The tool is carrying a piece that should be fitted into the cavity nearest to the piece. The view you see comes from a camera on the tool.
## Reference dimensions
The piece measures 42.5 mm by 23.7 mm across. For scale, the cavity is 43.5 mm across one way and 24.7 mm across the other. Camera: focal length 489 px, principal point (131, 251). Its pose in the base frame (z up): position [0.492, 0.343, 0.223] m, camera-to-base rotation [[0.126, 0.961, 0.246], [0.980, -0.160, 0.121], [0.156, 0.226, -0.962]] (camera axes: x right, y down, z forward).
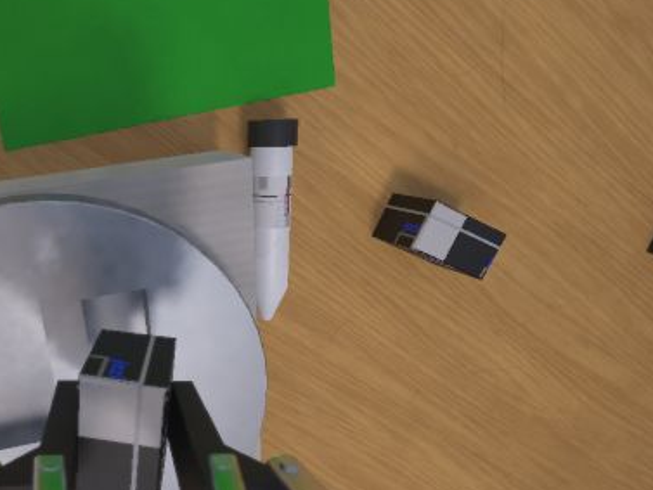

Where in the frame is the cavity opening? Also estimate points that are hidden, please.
(120, 345)

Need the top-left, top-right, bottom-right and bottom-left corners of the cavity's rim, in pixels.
(80, 299), (146, 288), (157, 386), (96, 398)

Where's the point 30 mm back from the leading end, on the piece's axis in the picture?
(118, 451)

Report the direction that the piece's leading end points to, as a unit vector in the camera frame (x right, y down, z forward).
[0.16, -0.27, 0.95]

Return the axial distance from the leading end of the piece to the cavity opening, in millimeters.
31.2 mm

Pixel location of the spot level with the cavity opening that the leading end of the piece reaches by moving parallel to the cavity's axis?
(121, 344)

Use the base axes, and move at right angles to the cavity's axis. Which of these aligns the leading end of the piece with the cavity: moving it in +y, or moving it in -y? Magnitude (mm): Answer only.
-y, 0.3 mm

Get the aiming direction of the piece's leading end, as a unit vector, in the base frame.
[-0.01, 0.31, -0.95]

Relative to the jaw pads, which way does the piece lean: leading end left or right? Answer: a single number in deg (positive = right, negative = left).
13.0

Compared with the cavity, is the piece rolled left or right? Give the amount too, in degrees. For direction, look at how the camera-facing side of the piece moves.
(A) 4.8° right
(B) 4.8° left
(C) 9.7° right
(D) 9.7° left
C

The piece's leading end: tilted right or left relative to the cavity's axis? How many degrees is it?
right, 17.3°

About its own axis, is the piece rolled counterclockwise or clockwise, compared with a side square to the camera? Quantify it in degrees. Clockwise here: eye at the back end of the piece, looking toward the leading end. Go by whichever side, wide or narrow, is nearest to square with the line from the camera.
counterclockwise, 10.1°

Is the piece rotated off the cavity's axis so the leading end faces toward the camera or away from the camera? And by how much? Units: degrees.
away, 7.2°

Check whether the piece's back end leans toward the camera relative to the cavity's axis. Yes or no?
yes

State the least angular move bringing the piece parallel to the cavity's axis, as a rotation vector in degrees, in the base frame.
[-18, 5, 2]
